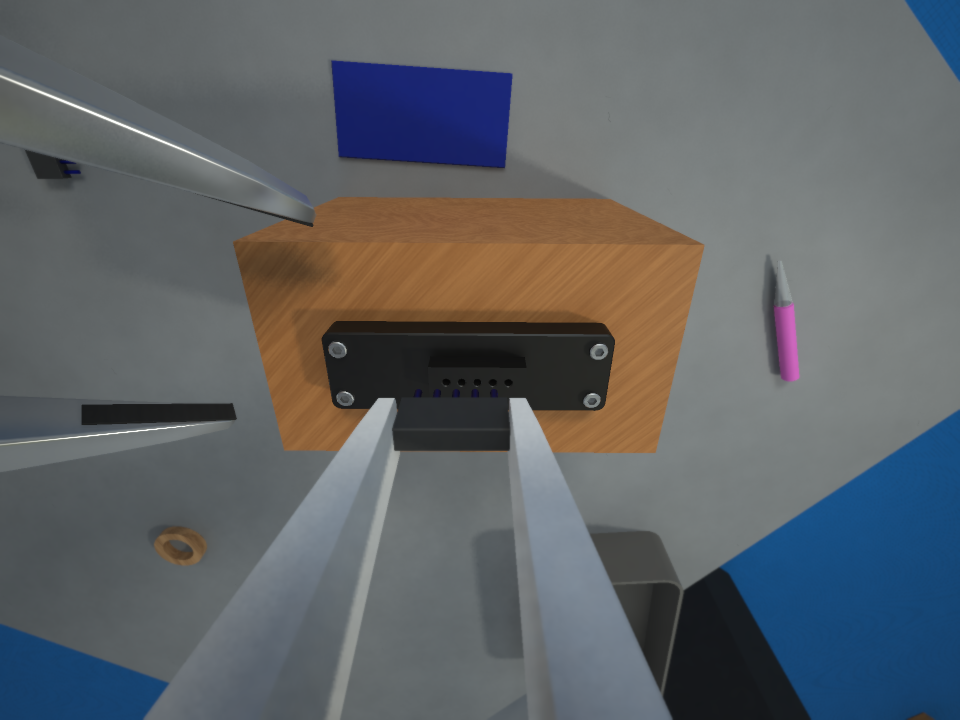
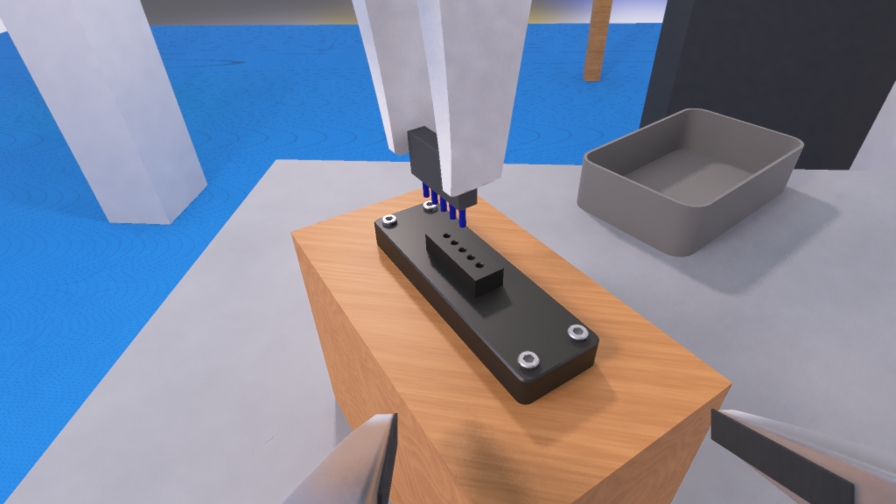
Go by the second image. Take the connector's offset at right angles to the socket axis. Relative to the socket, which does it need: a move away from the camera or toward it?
away

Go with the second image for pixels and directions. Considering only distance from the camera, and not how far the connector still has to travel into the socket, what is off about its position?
It is too close to the camera

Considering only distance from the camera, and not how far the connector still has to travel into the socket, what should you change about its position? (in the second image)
Move it farther from the camera

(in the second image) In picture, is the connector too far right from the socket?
No

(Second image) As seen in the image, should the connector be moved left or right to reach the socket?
Right

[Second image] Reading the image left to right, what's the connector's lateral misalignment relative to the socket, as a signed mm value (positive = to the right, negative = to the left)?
-6 mm
